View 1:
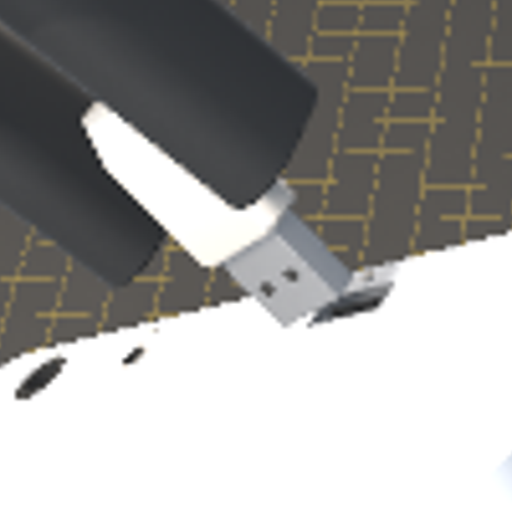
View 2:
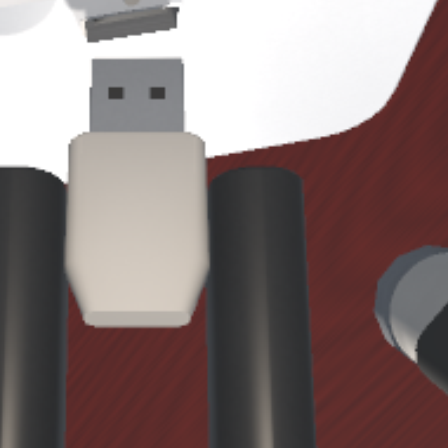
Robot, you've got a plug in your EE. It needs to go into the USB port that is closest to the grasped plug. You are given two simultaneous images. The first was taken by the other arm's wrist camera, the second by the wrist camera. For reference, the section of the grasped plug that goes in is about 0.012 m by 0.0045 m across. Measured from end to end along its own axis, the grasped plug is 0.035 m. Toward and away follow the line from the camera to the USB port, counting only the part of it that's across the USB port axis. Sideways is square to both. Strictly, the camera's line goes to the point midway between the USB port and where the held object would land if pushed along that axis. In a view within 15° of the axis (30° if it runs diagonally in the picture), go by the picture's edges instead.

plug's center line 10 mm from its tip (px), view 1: (263, 245)
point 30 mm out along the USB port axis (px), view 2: (183, 229)
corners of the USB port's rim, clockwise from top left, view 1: (325, 300), (393, 283), (377, 308), (309, 324)

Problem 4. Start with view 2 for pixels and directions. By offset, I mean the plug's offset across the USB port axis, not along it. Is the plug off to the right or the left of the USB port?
It's off to the left.
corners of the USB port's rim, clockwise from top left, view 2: (84, 20), (179, 5), (177, 28), (86, 43)
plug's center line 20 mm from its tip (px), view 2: (137, 201)
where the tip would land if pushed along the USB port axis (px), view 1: (336, 325)
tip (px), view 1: (319, 303)
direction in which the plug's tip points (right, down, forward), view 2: [0.00, -0.91, 0.41]
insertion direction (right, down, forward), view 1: [0.52, 0.66, 0.54]

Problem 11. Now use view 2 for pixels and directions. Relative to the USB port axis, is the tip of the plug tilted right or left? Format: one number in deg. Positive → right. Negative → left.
11

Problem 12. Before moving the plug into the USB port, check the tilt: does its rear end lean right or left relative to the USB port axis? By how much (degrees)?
11° left
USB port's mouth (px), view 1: (351, 304)
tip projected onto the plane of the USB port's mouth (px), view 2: (131, 44)

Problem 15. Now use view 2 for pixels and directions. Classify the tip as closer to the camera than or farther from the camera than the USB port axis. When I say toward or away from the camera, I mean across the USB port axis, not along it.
farther

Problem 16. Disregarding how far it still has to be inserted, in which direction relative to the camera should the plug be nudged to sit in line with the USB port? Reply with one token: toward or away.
toward
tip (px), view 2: (137, 67)
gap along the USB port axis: 3.8 mm

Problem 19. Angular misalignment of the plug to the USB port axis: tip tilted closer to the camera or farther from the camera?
farther
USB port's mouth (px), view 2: (132, 24)
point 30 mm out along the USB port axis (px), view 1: (211, 115)

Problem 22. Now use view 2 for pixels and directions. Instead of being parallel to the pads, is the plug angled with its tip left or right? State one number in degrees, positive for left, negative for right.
0
